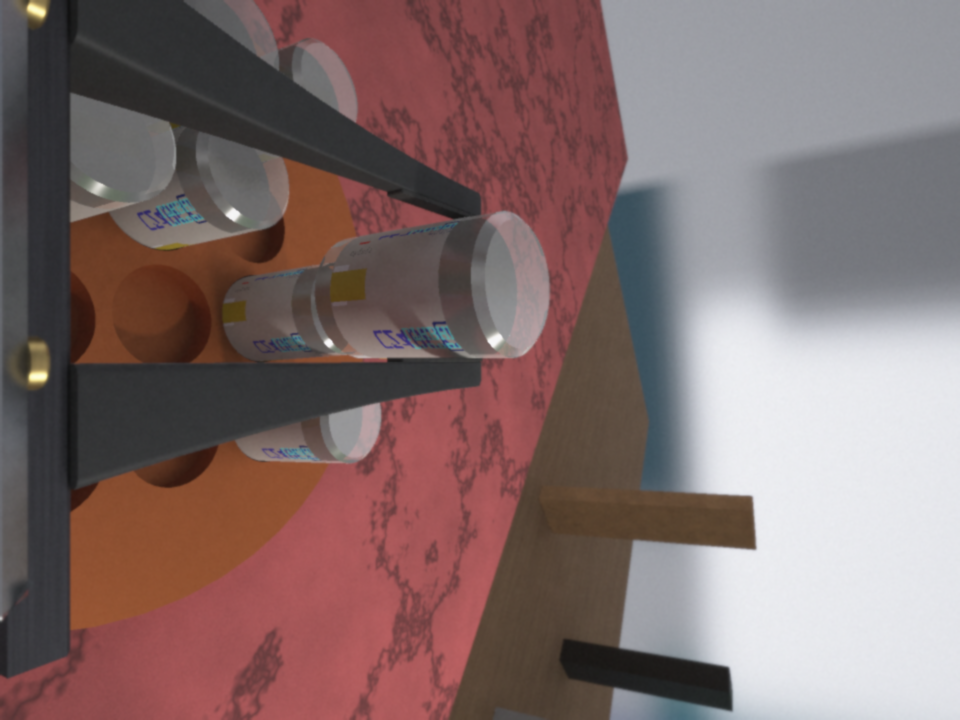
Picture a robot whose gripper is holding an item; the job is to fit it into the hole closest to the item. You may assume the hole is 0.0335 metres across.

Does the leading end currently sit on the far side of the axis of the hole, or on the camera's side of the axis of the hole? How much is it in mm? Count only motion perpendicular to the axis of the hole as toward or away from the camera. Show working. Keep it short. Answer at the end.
Leading end at (357, 298), hole at (165, 316)
Gap along the axis ≈ 72.2 mm
Pushed straight in, it lands at (182, 321)
Its miss has a component of 15.6 px away from the camera
Scale that way ≈ 2.82 px/mm
Offset = 15.6 / 2.82 = 5.5 mm
Answer: far side, 5.5 mm
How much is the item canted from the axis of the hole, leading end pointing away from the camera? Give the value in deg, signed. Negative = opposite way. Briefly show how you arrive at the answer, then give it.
Leading end at (357, 298)
50 mm back along its center line: (516, 284)
If it were straight, that would be at (528, 276)
The difference has a component of 11.6 px towards the camera
At about 1.58 px/mm, that's 11.6 / 1.58 = 7.3 mm
Its back end leans asin(7.3 / 50) = 8° that way, so its leading end points away from the camera
Answer: 8
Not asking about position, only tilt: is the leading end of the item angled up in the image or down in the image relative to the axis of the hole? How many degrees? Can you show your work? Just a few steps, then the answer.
Leading end at (357, 298)
50 mm back along its center line: (516, 284)
If it were straight, that would be at (528, 276)
The difference has a component of 6.3 px down in the image
At about 4.42 px/mm, that's 6.3 / 4.42 = 1.4 mm
Its back end leans asin(1.4 / 50) = 2° that way, so its leading end points up in the image
Answer: up, 2°
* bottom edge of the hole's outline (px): (176, 367)
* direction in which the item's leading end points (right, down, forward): [-0.83, 0.00, 0.56]
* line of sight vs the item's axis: 44°
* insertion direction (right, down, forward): [-0.90, 0.06, 0.44]
